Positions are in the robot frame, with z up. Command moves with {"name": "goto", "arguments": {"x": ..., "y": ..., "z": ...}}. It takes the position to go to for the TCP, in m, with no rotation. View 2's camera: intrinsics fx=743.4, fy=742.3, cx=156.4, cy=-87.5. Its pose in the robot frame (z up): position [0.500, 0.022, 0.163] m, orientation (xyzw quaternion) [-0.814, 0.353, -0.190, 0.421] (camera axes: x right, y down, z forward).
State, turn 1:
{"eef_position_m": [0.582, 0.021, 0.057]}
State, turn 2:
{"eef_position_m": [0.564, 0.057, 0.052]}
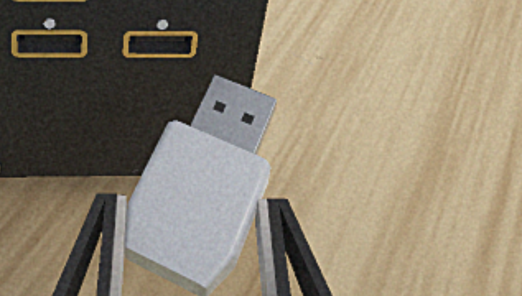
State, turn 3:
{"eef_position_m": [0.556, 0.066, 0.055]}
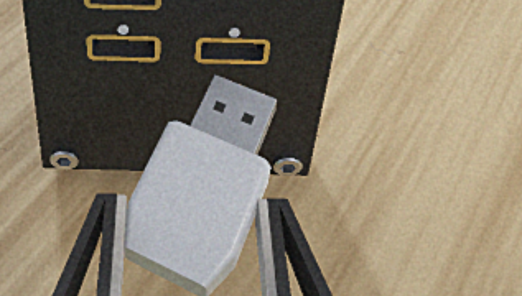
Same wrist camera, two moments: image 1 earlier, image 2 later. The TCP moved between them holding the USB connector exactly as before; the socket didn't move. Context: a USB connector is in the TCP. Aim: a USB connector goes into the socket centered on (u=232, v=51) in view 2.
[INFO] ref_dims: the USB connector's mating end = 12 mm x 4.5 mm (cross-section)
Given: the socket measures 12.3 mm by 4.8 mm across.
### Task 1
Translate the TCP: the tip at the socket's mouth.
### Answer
{"name": "goto", "arguments": {"x": 0.564, "y": 0.075, "z": 0.053}}
